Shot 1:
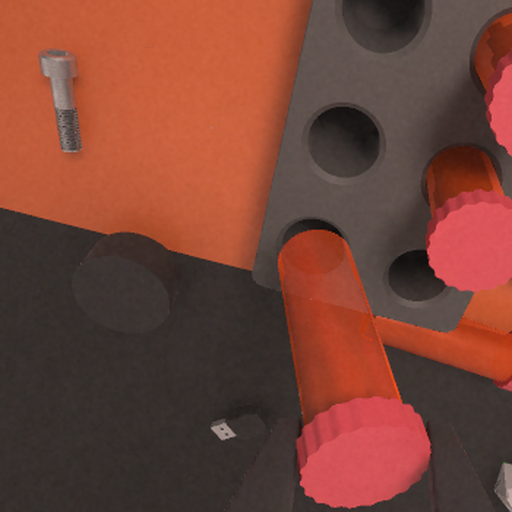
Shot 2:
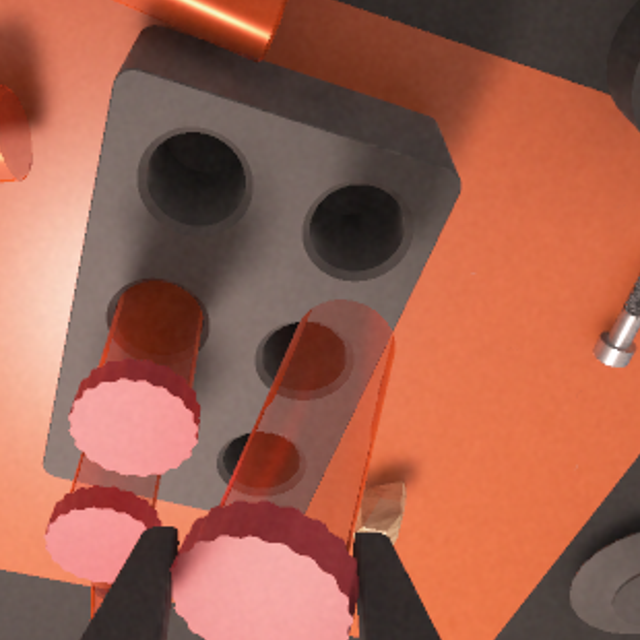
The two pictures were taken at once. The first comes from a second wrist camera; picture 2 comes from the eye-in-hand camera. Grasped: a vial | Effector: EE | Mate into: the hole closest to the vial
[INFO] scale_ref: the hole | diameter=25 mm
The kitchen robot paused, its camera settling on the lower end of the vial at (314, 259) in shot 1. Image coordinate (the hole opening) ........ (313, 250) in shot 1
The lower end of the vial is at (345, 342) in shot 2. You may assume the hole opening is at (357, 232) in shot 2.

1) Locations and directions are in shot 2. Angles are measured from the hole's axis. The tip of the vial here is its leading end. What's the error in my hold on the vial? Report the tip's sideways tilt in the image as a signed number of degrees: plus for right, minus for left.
12°
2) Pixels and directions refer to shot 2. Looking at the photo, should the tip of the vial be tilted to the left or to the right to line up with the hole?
To the left.
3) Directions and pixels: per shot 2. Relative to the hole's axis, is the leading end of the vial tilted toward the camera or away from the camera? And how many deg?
away, 5 deg
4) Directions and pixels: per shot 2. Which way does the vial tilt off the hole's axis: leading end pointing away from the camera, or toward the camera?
away
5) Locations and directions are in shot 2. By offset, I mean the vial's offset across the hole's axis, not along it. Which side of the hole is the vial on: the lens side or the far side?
the far side
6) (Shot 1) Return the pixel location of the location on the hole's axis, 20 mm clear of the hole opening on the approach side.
(308, 279)
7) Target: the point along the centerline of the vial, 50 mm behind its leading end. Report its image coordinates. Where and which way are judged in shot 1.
(341, 366)
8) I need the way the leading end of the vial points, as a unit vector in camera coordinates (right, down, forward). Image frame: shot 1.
[-0.23, -0.64, 0.73]
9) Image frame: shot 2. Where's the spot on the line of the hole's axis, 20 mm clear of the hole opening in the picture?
(363, 271)
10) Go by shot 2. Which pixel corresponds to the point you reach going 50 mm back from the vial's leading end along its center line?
(301, 474)
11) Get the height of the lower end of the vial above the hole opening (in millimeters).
29.6 mm
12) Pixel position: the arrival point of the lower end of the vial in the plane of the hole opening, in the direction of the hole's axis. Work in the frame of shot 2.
(339, 280)
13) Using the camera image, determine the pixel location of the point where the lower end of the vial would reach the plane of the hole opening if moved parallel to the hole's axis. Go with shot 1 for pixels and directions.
(322, 217)
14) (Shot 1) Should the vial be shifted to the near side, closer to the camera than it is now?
No
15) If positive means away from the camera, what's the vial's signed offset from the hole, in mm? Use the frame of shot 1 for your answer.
-14.6 mm
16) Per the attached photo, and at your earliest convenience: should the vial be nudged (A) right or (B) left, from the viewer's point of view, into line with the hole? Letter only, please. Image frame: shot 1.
B
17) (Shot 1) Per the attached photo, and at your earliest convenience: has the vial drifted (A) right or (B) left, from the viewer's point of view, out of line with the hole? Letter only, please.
A
